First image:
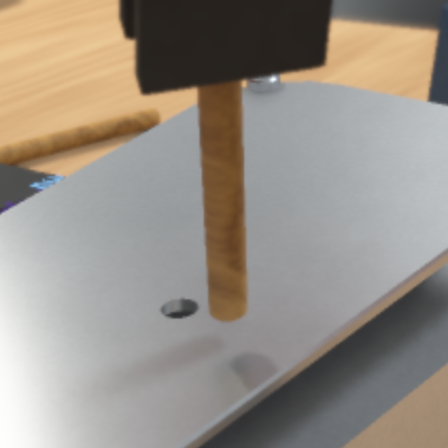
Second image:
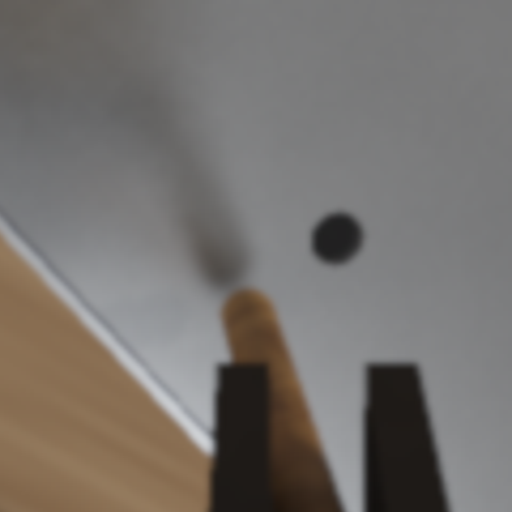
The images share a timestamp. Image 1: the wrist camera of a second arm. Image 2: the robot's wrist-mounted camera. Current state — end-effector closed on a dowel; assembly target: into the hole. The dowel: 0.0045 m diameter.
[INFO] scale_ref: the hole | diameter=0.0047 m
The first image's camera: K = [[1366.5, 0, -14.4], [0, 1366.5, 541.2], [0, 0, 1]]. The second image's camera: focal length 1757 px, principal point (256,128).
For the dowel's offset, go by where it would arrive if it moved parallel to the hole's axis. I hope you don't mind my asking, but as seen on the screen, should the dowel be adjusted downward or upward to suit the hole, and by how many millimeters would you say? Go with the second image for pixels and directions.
Upward, 4 mm
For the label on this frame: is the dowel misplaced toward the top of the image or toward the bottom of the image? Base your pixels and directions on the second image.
Bottom
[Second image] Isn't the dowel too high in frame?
No
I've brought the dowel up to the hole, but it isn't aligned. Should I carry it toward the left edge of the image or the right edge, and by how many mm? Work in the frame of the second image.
The right edge, 9 mm
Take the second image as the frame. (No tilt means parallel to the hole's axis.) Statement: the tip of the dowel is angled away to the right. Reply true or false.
true
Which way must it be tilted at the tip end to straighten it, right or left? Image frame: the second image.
left
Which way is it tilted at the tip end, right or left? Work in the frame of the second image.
right
